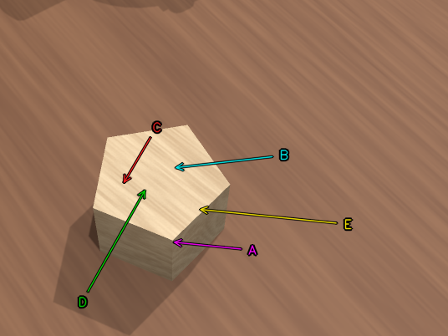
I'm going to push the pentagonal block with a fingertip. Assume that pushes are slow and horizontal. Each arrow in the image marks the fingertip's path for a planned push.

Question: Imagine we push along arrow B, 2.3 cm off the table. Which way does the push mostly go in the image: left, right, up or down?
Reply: left

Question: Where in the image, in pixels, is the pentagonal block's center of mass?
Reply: [158, 200]

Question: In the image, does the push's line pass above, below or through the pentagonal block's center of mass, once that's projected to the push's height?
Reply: Above it

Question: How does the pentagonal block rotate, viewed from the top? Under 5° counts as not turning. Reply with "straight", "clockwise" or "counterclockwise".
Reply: counterclockwise
